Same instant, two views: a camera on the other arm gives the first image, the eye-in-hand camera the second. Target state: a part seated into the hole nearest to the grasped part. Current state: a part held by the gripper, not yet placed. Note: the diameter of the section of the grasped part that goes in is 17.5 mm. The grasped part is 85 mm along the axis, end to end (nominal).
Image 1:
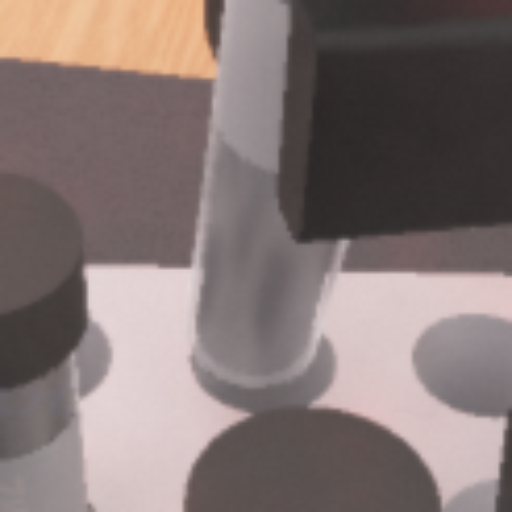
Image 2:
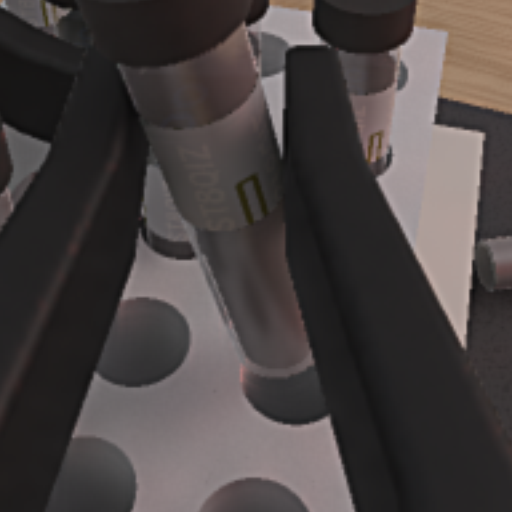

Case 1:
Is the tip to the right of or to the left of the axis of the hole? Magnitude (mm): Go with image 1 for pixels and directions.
Left, 1.9 mm
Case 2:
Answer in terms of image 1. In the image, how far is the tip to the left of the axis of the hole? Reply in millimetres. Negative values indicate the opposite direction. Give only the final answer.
1.9
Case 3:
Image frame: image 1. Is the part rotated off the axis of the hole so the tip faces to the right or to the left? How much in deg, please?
Left, 5°
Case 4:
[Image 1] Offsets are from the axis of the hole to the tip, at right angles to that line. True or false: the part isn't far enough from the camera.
True
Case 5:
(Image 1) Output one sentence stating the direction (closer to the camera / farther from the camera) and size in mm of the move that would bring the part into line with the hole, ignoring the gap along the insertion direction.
Move it 3.2 mm farther from the camera.
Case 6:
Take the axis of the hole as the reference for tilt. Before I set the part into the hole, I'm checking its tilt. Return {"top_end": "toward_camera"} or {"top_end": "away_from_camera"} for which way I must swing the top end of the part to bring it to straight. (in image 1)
{"top_end": "away_from_camera"}
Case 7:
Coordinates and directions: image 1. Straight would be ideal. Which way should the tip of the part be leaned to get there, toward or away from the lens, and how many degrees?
Toward the lens, 11°
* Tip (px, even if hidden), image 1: [251, 335]
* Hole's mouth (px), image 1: [263, 360]
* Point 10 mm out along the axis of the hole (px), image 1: [267, 307]
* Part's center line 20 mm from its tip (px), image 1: [270, 242]
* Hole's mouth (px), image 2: [294, 375]
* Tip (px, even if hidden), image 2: [281, 338]
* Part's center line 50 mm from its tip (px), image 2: [217, 150]
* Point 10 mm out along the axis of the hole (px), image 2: [295, 344]
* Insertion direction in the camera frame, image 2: [0.00, 0.75, 0.66]
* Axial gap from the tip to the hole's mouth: 7.8 mm
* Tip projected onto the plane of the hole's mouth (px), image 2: [281, 361]
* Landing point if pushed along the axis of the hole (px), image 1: [248, 375]
